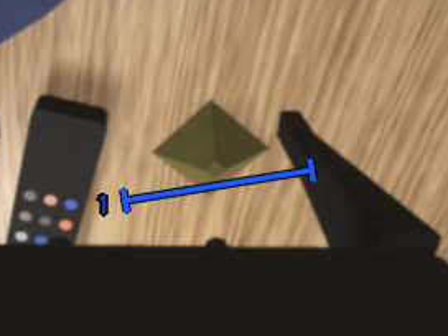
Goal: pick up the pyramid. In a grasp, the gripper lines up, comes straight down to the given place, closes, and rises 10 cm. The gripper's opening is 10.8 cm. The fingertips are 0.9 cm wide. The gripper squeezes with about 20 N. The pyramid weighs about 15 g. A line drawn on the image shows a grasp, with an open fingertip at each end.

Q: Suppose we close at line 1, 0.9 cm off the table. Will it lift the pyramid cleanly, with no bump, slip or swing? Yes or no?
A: No
